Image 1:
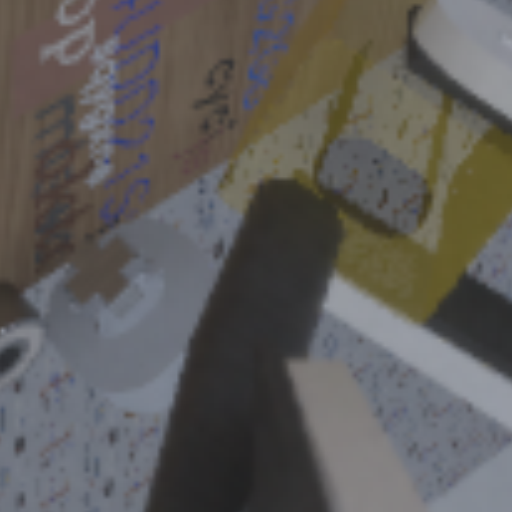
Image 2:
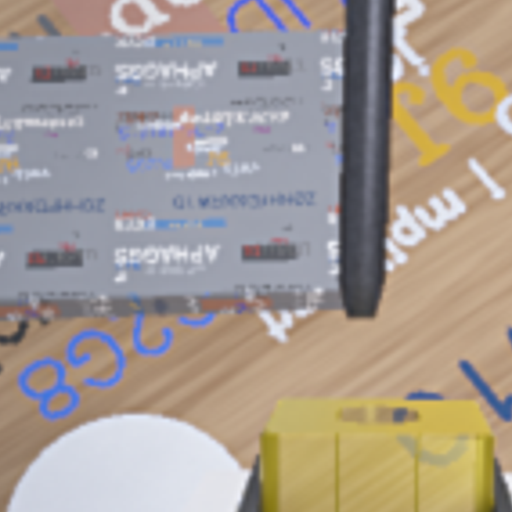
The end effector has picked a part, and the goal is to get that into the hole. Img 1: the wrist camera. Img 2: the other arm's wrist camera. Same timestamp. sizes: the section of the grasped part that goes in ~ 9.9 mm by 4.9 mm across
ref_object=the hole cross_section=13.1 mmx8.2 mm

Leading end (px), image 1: (303, 201)
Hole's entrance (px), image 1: (372, 187)
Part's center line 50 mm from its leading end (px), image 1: (222, 425)
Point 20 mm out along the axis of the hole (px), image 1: (350, 262)
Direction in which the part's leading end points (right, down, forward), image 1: [0.20, -0.46, 0.87]
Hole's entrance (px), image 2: (378, 414)
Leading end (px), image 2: (360, 317)
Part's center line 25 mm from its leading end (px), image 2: (368, 59)
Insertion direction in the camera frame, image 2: [-0.02, 0.97, 0.23]
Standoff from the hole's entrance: 9.1 mm
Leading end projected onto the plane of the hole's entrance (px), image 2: (360, 406)
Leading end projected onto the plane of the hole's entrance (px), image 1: (315, 170)
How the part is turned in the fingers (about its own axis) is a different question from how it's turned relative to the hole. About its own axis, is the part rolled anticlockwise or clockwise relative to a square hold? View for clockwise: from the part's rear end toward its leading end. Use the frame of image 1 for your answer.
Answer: Clockwise
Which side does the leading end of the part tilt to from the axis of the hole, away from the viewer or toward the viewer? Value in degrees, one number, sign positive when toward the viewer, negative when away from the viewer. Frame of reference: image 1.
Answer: -1
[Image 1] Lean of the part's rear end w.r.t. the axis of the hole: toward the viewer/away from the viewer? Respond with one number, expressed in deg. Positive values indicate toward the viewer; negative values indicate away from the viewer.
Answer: 1
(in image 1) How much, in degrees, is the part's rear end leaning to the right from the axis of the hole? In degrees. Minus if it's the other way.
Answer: 0
